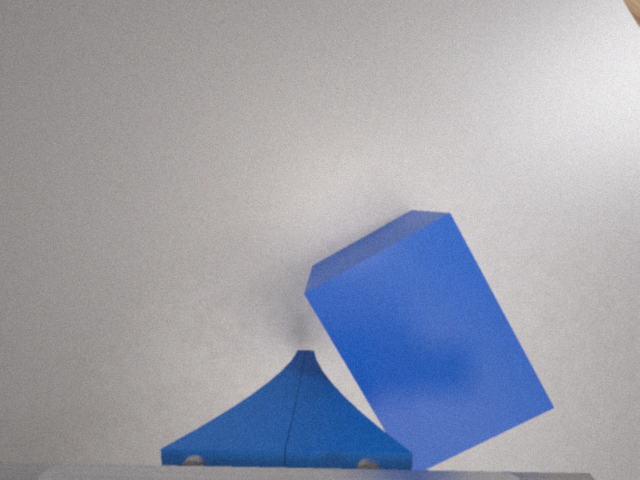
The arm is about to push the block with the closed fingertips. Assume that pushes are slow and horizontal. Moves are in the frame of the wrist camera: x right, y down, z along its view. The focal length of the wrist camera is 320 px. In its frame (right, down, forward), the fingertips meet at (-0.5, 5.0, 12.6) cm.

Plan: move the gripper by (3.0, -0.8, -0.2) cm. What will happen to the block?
It slides, and turns counterclockwise by about 20° (seen from above).

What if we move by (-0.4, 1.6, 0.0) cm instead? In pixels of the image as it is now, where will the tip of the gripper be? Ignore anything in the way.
(296, 406)

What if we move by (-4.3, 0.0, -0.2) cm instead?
(196, 367)

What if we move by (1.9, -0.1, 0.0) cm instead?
(354, 364)
